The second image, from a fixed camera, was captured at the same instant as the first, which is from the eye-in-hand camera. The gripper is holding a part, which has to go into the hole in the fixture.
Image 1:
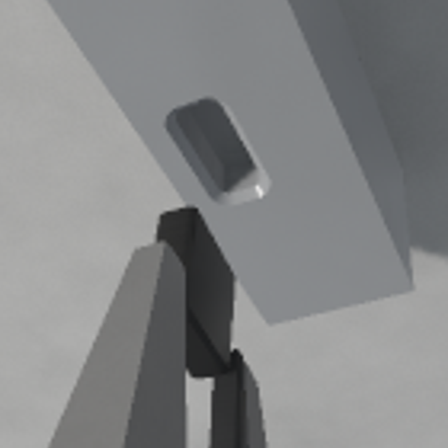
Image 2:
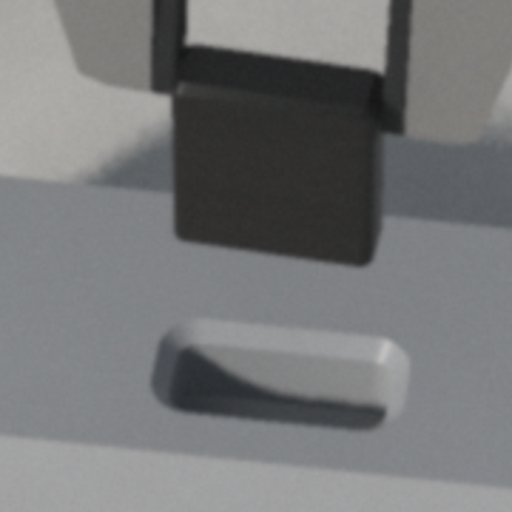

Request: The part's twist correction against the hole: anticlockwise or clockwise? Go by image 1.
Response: The twist correction is anticlockwise.
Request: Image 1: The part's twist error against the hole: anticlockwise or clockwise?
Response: The twist error is clockwise.
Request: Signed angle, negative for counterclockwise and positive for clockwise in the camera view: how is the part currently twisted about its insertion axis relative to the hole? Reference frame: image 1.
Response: 4°
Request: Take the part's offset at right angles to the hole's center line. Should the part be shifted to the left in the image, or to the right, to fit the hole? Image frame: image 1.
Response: It should be shifted to the right.
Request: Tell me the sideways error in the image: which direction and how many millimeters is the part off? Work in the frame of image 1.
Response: Left, 1.9 mm
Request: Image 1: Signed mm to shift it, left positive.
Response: -1.9 mm
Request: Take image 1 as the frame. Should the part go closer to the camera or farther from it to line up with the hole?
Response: Closer
